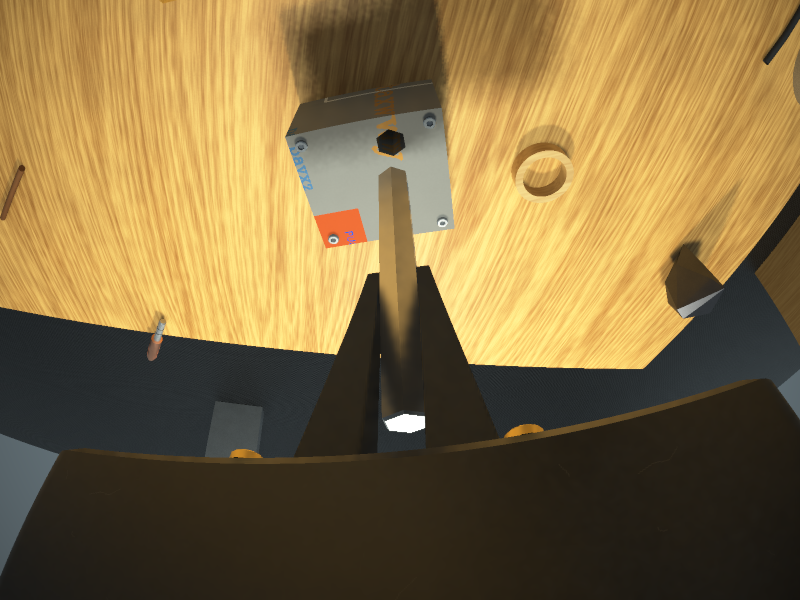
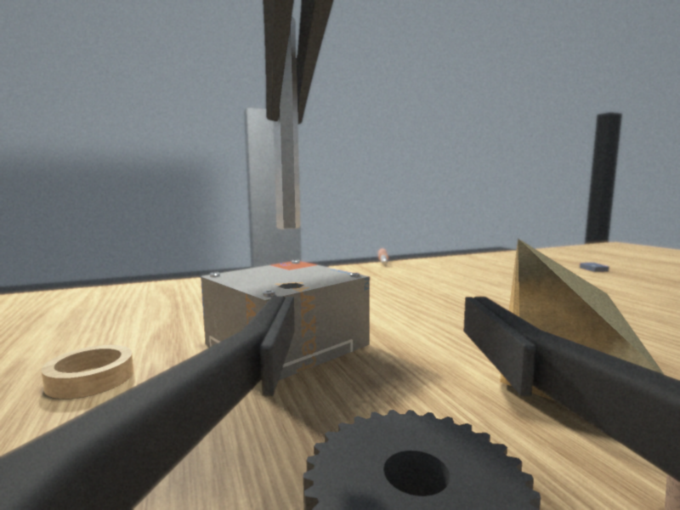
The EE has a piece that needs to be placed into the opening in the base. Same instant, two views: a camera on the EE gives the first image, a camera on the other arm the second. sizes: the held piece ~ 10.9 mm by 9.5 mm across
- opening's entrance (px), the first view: (390, 142)
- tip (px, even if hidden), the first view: (393, 178)
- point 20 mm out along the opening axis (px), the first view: (392, 167)
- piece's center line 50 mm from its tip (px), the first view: (399, 280)
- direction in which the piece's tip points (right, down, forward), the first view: [-0.04, -0.74, 0.67]
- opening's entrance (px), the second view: (291, 285)
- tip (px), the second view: (288, 228)
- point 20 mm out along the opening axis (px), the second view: (289, 243)
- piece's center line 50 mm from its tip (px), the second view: (285, 115)
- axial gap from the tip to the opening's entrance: 27.2 mm
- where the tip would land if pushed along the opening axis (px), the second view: (290, 285)
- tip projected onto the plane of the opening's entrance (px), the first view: (391, 144)
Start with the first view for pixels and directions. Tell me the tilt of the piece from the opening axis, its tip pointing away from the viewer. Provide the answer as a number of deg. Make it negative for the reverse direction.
0
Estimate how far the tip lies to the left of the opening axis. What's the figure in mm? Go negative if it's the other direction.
-0.1
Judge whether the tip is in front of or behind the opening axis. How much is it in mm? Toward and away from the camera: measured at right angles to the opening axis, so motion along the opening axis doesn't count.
behind, 0.6 mm
